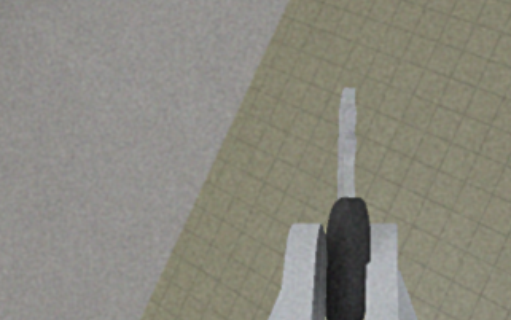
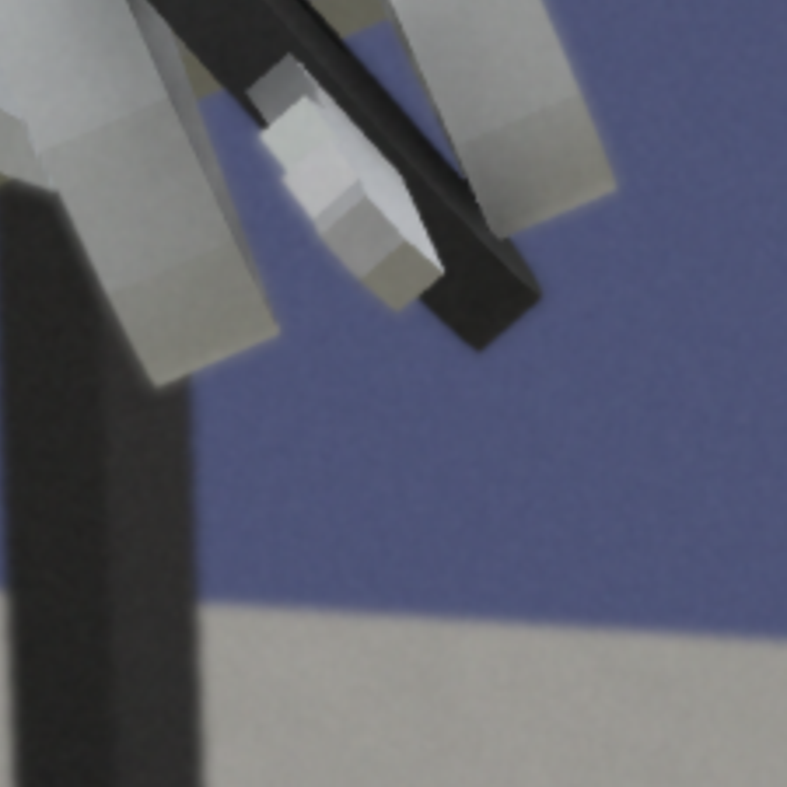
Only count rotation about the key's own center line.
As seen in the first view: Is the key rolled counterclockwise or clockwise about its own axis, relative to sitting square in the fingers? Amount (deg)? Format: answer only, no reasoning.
18° clockwise

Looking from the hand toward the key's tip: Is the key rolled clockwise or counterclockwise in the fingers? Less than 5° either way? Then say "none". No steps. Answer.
clockwise

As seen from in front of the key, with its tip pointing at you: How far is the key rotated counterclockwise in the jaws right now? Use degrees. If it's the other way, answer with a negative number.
18
